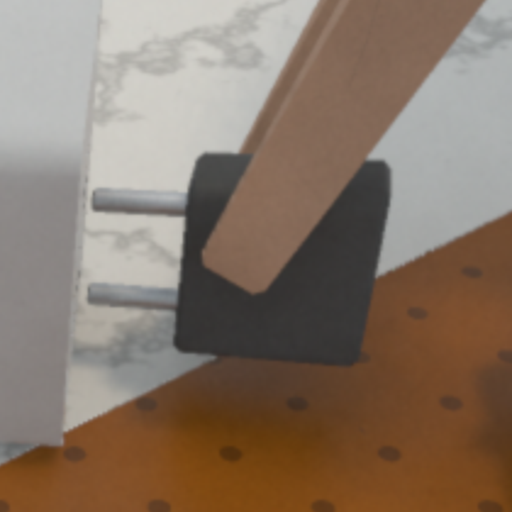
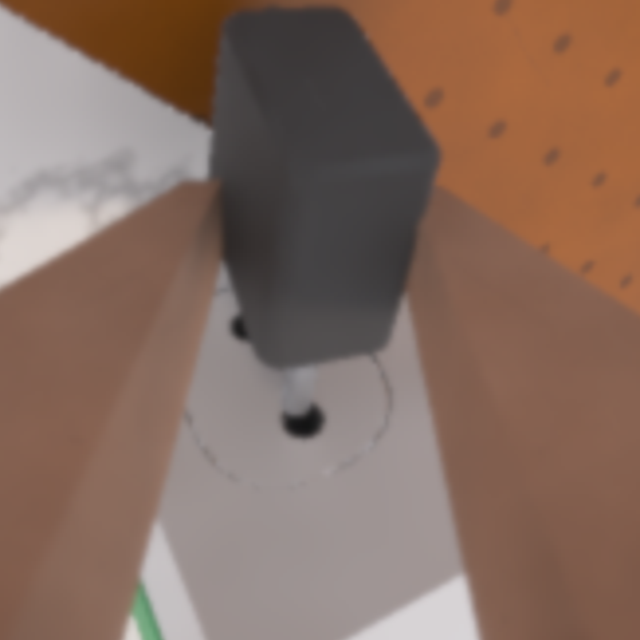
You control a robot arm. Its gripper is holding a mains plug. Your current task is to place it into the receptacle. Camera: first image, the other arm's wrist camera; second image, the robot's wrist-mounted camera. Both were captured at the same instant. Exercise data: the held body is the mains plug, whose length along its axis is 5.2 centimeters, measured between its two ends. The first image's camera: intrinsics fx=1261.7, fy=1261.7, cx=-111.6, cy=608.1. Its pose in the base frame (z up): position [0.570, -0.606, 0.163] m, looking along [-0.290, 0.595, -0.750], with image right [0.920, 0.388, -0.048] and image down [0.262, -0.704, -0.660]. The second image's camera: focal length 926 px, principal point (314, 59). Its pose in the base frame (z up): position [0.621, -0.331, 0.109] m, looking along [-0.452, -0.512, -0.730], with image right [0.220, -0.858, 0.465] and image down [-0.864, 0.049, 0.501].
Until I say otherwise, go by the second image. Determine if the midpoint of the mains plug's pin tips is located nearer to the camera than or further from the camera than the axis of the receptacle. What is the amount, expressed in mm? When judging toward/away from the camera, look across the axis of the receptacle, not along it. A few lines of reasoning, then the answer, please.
The second image: tip at (276, 351), receptacle at (274, 370)
The first image: tip at (90, 247), receptacle at (81, 236)
Let g be the gap along the axis, d the offset away from the second image's camera, and s the offset to the right in the second image
s ≈ 0.2 mm
In the second image it looks 2.7 mm out along the axis: 0.61 g + 0.79 d = 2.7
In the first image it looks 1.9 mm out along the axis: 1.0 g - 0.02 s = 1.9
Solving: g = 1.9 mm, d = 1.9 mm
=> Further, 1.9 mm
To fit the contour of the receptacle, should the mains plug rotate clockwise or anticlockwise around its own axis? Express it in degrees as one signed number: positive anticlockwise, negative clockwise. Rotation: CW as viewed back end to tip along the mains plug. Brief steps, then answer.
Across its tip, its midline runs from (263, 354) to (289, 349)
Matched to the receptacle, that would run from (263, 355) to (288, 347)
So it's rolled about 9° clockwise
=> 9
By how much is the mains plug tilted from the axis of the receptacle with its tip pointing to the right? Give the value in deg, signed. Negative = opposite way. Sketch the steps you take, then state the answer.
Tip at (276, 351)
50 mm back along its center line: (324, 87)
If it were straight, that would be at (273, 85)
The difference has a component of 50.4 px to the right
At about 8.07 px/mm, that's 50.4 / 8.07 = 6.2 mm
Its back end leans asin(6.2 / 50) = 7° that way, so its tip points to the left
=> -7
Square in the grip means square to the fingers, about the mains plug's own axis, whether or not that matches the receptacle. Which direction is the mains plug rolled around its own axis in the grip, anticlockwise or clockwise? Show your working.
Across its tip, its midline runs from (263, 354) to (289, 349)
Square in the fingers, that would run from (262, 350) to (289, 353)
So it's rolled about 20° anticlockwise
=> Anticlockwise
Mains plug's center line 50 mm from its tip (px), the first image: (363, 265)
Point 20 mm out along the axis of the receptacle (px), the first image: (187, 242)
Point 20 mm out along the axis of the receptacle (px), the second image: (273, 278)
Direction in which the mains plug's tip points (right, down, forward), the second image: [-0.14, 0.82, 0.55]
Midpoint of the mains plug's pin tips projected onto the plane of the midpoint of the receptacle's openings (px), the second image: (276, 360)
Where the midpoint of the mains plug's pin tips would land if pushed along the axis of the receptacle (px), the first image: (80, 247)
